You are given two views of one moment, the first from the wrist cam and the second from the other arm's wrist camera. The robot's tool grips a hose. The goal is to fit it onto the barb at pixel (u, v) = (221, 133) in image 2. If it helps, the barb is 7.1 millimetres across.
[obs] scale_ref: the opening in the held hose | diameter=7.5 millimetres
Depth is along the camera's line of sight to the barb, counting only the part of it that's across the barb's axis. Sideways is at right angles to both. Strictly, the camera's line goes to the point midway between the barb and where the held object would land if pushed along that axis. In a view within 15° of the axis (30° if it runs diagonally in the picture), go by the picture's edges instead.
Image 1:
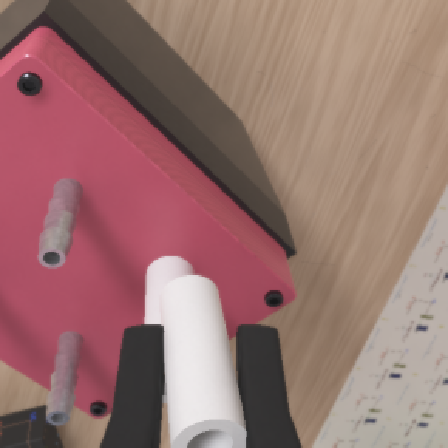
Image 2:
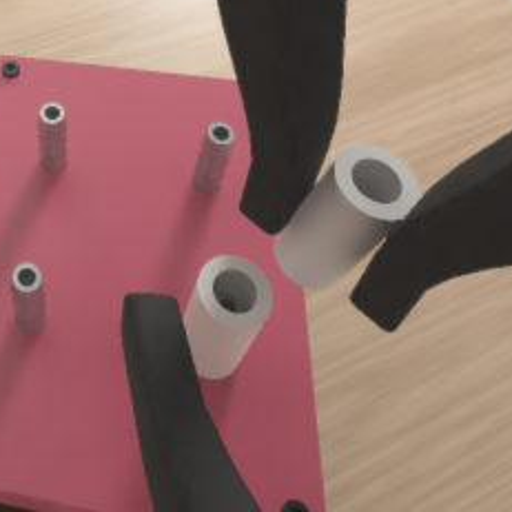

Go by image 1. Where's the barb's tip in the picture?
(51, 258)
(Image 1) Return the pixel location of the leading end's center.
(189, 296)
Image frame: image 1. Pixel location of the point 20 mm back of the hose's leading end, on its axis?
(200, 381)
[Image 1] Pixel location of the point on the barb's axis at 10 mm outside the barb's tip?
(42, 297)
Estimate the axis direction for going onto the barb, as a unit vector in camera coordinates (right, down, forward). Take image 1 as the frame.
[-0.06, -0.45, 0.89]
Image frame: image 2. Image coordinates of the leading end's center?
(307, 256)
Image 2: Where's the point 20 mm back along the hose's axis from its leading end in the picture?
(348, 212)
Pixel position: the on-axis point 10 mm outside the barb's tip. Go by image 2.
(228, 108)
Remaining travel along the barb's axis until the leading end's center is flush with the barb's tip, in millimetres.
2 mm
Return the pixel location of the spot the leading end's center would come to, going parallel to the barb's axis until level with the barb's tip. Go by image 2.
(304, 261)
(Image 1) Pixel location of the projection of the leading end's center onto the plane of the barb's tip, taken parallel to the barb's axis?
(188, 288)
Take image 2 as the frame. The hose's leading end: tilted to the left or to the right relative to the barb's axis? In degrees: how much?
Left, 4 degrees
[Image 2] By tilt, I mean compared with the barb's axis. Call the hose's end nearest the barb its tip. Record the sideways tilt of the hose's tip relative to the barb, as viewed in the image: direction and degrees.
Left, 4°
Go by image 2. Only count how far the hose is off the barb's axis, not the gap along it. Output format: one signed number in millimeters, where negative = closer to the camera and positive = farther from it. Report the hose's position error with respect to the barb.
-18
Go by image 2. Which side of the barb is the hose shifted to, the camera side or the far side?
The camera side, 18 mm.
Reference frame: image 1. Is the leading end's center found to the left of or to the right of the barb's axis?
Right
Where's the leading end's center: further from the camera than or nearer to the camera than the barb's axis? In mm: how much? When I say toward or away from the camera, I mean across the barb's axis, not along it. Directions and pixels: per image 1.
Further, 7 mm
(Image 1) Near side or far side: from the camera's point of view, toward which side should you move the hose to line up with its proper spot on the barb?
Near side
